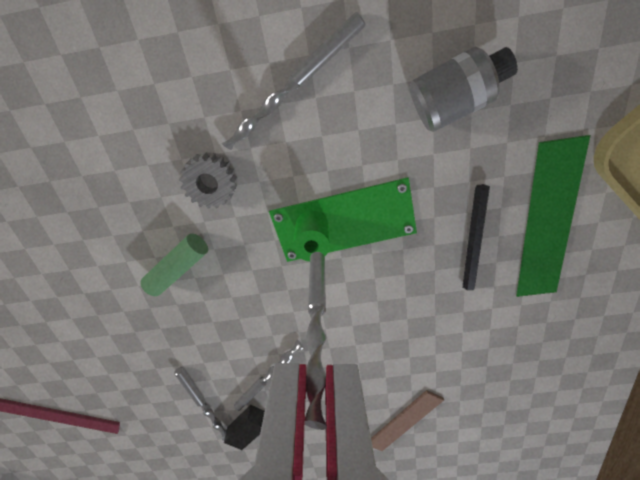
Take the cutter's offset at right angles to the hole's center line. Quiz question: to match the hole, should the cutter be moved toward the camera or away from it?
Away from it
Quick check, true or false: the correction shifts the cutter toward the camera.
False
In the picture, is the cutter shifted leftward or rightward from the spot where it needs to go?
It's shifted rightward.
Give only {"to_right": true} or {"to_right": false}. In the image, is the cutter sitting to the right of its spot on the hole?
{"to_right": true}
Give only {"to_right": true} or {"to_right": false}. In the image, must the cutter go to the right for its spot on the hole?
{"to_right": false}
